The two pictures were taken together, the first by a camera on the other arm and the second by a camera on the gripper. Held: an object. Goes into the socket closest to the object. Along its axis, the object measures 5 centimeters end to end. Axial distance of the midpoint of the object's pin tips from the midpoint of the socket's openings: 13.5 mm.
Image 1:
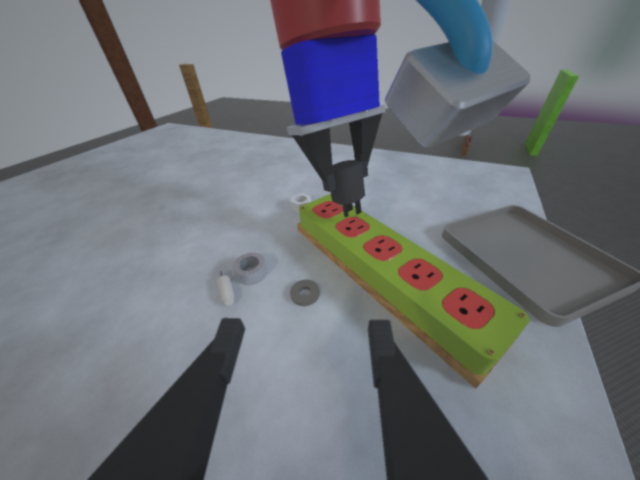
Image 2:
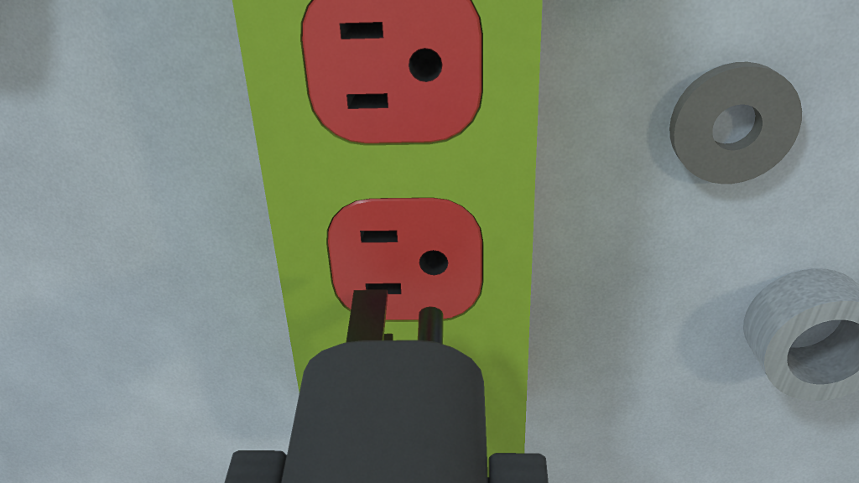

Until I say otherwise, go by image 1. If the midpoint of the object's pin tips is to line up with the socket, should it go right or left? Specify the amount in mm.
2 mm right
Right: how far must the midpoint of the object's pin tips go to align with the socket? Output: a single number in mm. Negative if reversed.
2
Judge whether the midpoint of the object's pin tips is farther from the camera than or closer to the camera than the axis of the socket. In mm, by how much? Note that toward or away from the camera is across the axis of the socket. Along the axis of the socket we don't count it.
2 mm farther
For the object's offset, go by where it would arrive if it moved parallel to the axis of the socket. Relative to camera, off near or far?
Far
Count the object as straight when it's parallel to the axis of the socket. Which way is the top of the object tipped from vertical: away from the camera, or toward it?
away
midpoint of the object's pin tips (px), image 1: (350, 214)
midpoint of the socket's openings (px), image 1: (352, 226)
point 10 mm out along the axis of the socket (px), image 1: (353, 218)
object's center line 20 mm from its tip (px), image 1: (348, 195)
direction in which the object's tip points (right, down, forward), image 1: [0.19, 0.85, 0.49]
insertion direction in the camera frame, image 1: [0.04, 0.76, 0.65]
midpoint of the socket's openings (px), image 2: (405, 263)
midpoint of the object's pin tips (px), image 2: (400, 313)
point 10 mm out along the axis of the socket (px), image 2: (401, 289)
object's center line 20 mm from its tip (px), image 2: (394, 400)
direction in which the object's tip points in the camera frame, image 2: [0.03, -0.67, 0.74]
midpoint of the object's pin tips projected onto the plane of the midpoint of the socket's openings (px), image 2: (406, 276)
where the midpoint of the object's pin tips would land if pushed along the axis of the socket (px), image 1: (350, 224)
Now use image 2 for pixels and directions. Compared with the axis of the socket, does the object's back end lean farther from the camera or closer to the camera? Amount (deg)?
13.2° farther
